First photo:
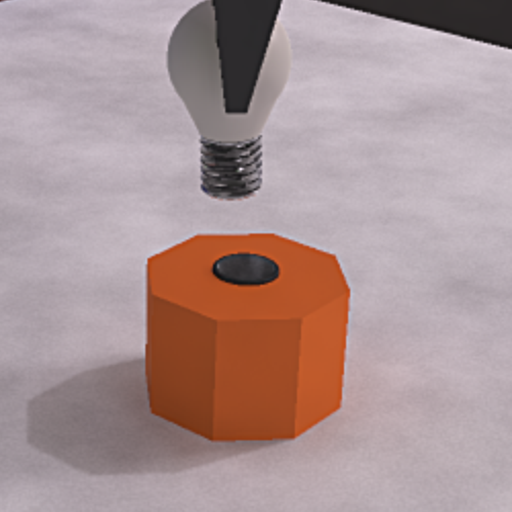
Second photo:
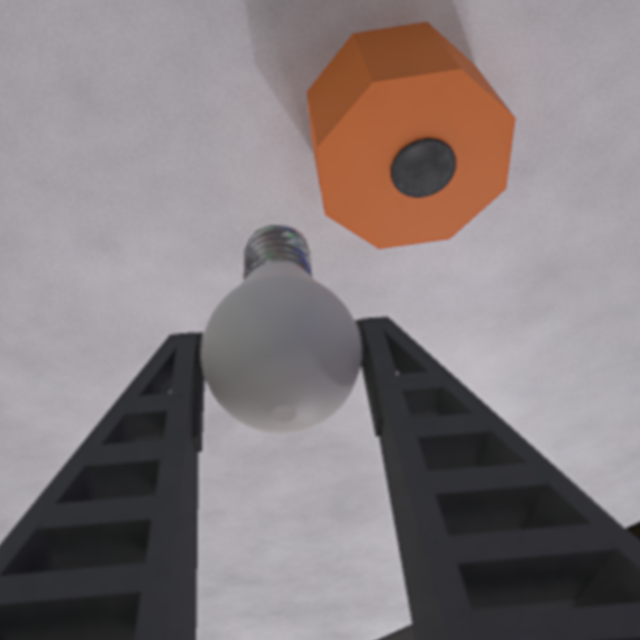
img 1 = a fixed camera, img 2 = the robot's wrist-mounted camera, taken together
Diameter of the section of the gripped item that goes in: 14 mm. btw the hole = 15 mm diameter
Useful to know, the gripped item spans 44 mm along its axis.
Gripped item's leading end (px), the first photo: x=231, y=188
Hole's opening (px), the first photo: x=246, y=266
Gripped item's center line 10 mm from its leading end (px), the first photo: x=230, y=147
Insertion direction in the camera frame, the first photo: [-0.02, 0.90, 0.44]
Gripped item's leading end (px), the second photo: x=277, y=251
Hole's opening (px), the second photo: x=424, y=170
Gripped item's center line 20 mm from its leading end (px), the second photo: x=279, y=313
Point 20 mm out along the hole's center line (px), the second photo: x=443, y=213
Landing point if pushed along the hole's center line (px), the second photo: x=270, y=159
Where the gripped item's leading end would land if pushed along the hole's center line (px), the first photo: x=225, y=340
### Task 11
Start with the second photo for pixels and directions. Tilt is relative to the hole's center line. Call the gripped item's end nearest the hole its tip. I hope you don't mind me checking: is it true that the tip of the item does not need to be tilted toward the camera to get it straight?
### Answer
No
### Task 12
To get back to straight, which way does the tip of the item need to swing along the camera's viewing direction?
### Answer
Toward the camera
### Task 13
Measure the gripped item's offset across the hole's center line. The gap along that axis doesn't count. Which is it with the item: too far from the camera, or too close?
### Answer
Too close to the camera, 16.2 mm.
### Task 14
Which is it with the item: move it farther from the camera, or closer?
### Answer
Move it farther from the camera, 16.2 mm.
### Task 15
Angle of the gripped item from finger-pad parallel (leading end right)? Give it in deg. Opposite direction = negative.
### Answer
1
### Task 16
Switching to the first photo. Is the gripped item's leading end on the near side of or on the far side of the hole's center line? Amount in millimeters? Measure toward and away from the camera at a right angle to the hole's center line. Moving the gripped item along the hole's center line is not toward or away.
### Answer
40.5 mm to the near side
